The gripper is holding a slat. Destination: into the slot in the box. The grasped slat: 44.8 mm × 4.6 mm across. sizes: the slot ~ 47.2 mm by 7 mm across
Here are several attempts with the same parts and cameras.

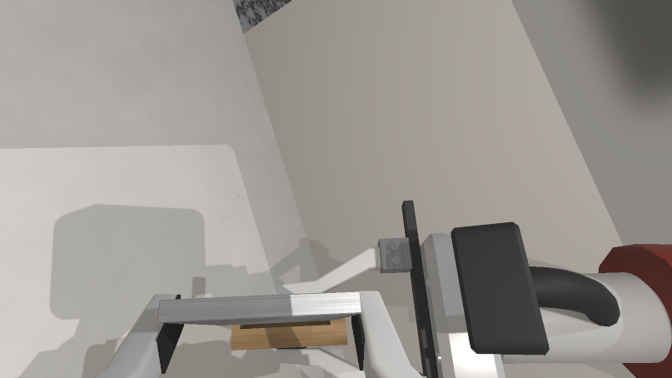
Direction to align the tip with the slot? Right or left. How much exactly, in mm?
0.1 mm right

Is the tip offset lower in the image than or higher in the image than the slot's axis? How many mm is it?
0.1 mm lower

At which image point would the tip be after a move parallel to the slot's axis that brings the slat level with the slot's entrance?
[284, 319]

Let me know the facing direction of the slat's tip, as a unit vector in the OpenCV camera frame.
[-0.01, 0.43, 0.90]

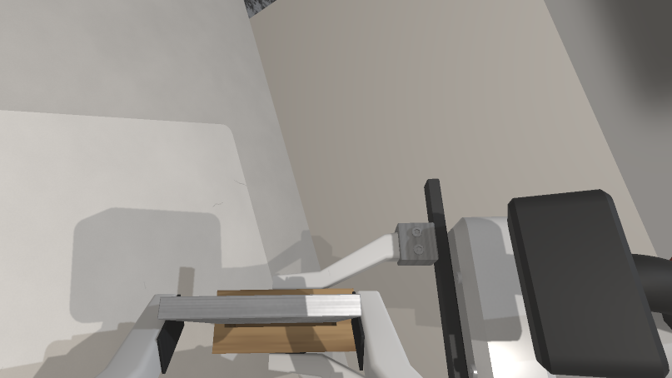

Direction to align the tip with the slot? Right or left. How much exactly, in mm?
0.0 mm

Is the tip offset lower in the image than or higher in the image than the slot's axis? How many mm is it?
0.0 mm

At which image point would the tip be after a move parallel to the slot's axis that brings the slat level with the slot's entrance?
[280, 317]

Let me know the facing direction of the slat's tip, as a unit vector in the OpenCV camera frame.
[-0.01, 0.43, 0.90]

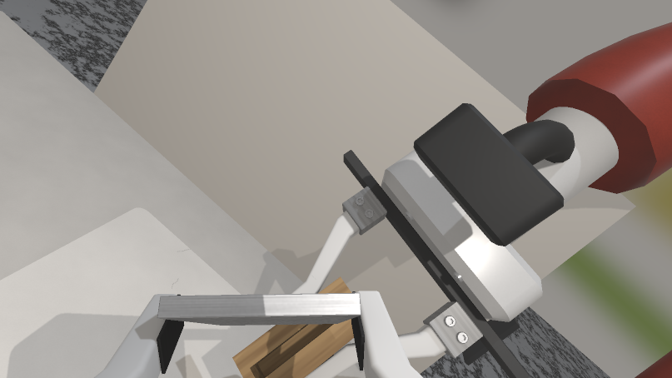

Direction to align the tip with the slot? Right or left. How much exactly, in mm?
6.9 mm right

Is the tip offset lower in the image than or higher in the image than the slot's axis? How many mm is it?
8.0 mm higher

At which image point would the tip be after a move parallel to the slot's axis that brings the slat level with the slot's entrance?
[284, 320]

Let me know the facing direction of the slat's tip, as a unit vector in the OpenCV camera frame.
[0.00, 0.44, 0.90]

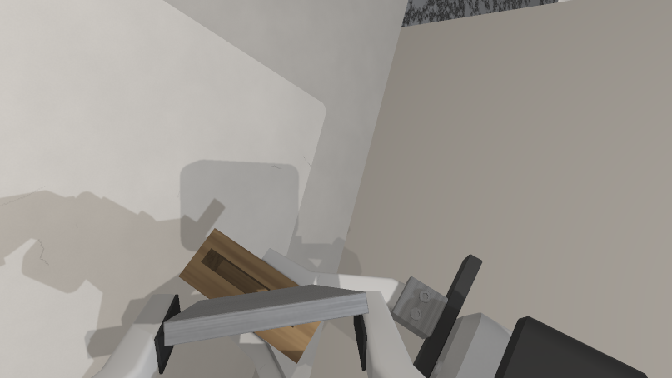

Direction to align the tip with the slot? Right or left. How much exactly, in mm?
4.0 mm left

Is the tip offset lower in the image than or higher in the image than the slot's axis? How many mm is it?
5.0 mm lower

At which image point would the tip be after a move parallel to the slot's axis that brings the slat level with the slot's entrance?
[259, 299]

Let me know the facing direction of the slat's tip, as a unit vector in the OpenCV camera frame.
[-0.16, 0.31, 0.94]

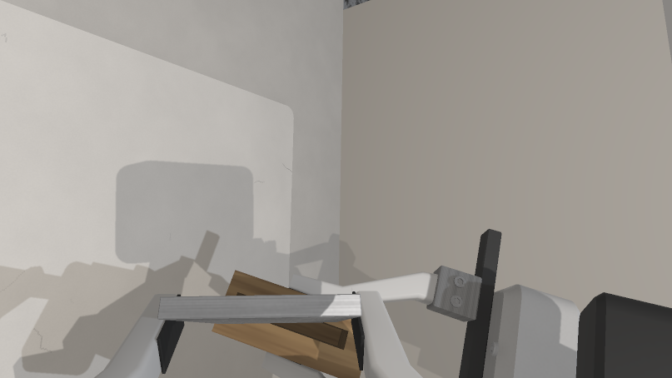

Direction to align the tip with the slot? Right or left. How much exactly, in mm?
4.0 mm right

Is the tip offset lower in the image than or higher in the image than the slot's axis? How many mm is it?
1.3 mm higher

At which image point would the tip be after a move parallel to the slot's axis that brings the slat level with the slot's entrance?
[279, 316]

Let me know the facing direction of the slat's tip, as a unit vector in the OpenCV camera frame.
[-0.01, 0.43, 0.90]

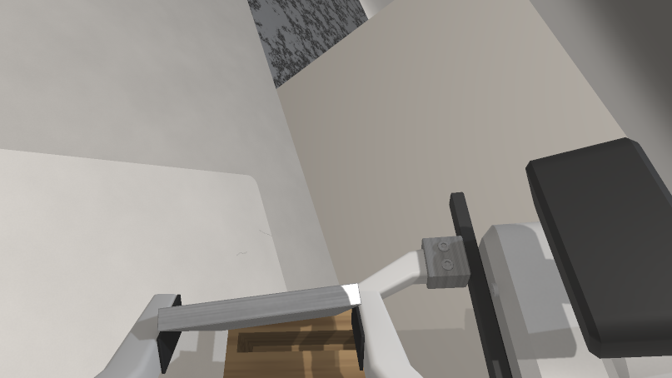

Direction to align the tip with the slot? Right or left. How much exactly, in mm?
7.3 mm right

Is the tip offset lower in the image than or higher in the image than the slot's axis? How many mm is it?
8.3 mm higher

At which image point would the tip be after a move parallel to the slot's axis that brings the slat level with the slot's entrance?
[280, 318]

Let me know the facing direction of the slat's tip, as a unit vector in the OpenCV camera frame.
[-0.01, 0.43, 0.90]

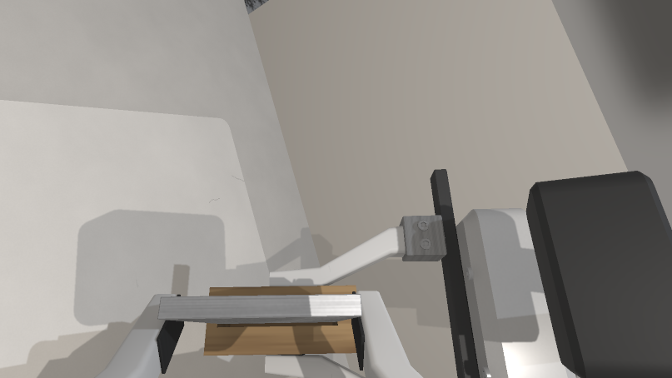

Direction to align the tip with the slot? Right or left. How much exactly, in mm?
0.1 mm left

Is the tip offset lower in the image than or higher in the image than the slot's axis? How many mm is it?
0.0 mm

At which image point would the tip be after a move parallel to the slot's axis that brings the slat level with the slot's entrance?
[277, 316]

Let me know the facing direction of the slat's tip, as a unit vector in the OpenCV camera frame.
[-0.01, 0.43, 0.90]

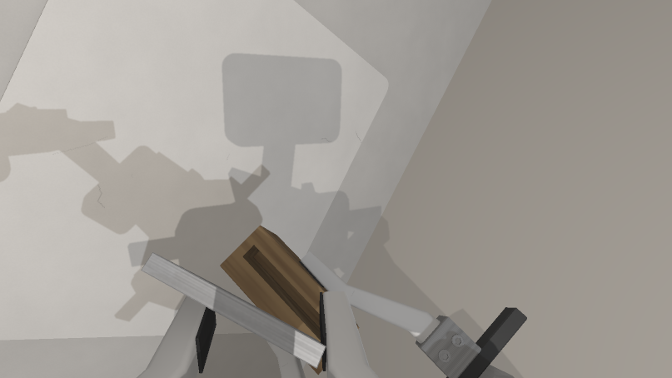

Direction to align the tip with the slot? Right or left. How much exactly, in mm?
8.4 mm right

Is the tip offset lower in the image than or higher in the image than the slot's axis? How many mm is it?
8.9 mm lower

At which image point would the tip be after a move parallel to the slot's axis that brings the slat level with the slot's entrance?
[265, 313]

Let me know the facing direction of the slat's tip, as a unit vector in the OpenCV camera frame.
[-0.01, 0.43, 0.90]
